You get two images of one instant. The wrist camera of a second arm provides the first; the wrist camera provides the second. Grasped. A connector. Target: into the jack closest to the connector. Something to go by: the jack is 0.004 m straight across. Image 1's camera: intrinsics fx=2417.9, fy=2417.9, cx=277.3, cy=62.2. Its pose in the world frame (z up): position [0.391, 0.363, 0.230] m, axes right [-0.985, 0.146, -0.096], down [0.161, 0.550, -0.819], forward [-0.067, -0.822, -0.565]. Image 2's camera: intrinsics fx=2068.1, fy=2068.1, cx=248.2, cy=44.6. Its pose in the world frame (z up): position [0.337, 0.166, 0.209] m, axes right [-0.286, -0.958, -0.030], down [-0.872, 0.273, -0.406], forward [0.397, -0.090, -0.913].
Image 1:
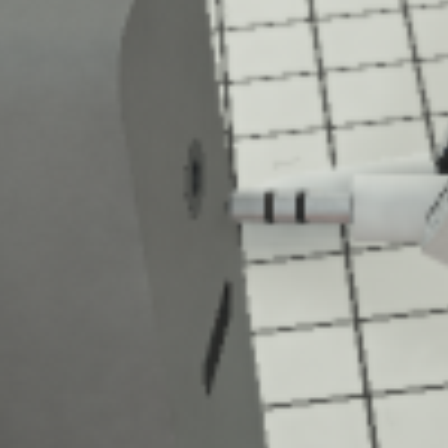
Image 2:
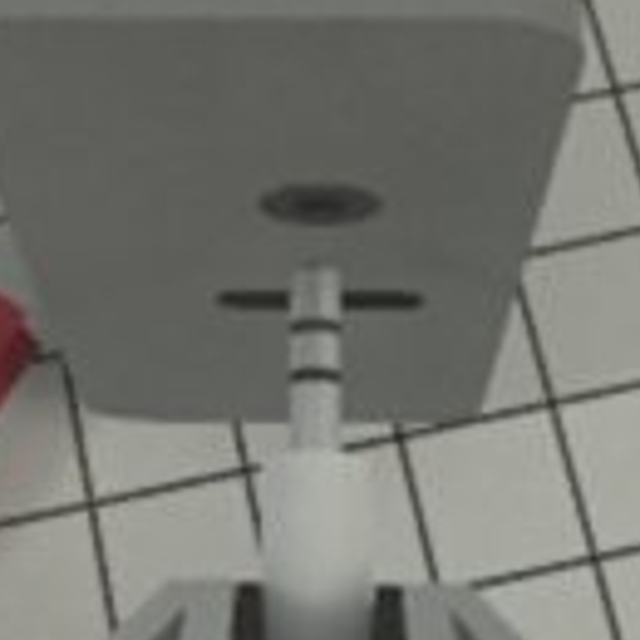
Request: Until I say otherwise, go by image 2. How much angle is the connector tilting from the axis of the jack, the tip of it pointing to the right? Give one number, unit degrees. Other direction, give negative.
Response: -0.7
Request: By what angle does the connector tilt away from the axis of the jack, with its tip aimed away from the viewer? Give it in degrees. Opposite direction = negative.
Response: 0.2
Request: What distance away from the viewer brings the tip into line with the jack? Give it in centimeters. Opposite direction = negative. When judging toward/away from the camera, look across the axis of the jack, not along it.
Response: -0.3
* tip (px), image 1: (229, 206)
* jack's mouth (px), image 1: (195, 178)
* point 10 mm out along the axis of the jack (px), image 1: (285, 180)
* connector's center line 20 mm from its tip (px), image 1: (410, 208)
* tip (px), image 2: (313, 267)
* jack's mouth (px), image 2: (320, 205)
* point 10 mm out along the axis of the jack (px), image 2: (319, 343)
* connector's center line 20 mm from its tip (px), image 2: (316, 551)
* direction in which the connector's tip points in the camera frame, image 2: [0.00, -0.91, 0.41]
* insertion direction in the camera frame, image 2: [0.02, -0.91, 0.41]
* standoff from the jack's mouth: 0.3 cm
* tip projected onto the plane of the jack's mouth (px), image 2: (314, 221)
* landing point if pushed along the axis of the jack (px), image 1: (198, 205)
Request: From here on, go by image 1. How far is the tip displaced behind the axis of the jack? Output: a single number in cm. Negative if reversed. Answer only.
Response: 0.2
